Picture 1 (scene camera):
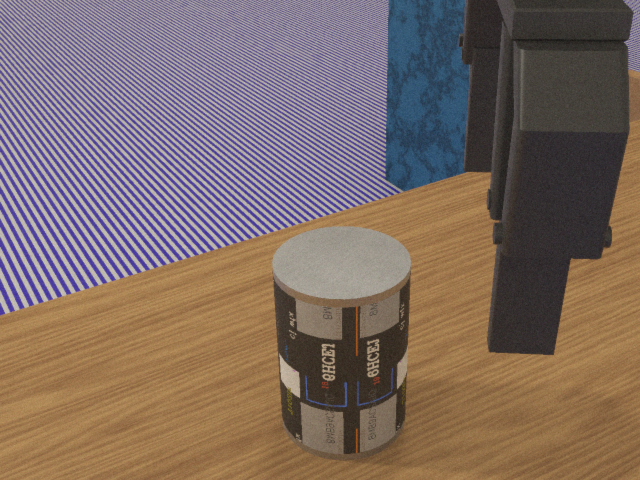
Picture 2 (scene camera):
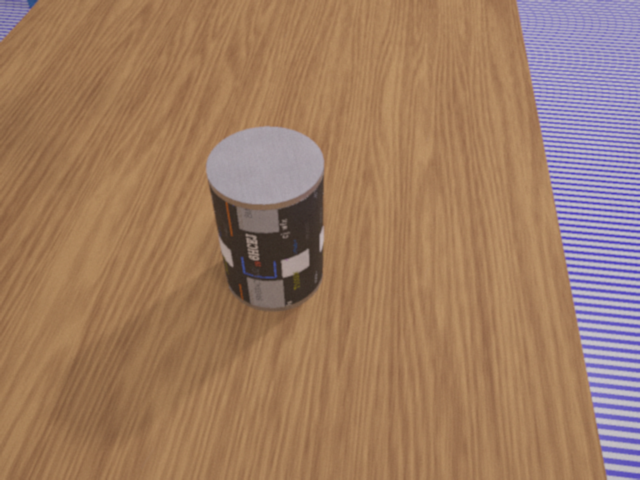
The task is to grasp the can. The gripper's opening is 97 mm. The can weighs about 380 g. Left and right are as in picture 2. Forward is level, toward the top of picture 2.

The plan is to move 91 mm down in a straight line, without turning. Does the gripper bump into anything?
No.
